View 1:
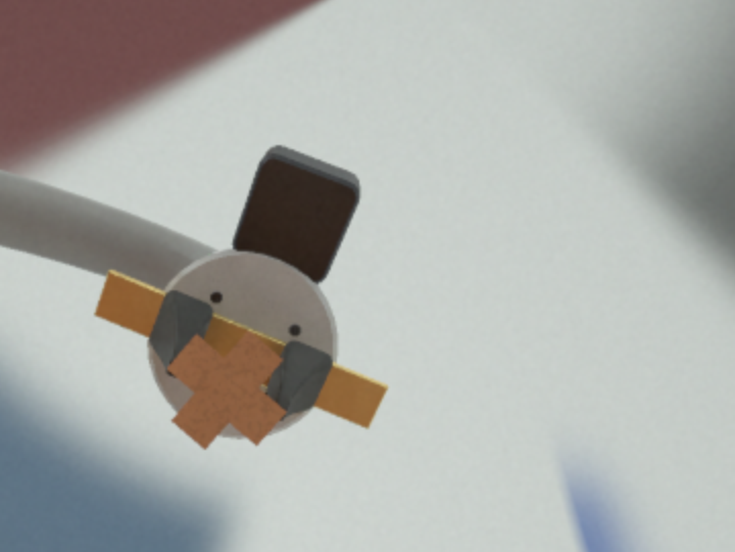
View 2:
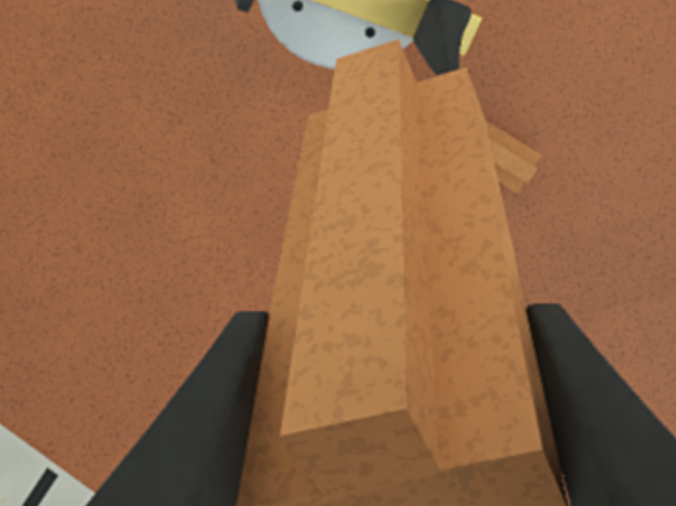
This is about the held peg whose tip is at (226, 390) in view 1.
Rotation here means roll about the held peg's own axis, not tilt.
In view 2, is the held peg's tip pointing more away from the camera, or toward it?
away
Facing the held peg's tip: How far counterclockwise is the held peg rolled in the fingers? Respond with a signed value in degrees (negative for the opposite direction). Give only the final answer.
-18
